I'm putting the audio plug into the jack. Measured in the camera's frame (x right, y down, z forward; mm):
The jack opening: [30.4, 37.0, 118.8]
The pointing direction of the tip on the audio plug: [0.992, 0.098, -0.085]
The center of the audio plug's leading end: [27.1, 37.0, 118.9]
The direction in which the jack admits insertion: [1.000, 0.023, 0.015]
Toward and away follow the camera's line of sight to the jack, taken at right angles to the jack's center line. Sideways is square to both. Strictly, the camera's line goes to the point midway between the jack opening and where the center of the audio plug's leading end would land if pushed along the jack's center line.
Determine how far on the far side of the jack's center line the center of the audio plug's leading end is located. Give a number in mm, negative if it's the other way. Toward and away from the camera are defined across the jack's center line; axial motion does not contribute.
0.1
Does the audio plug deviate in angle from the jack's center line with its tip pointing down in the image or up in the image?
Down
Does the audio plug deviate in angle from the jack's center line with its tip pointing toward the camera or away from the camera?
Toward
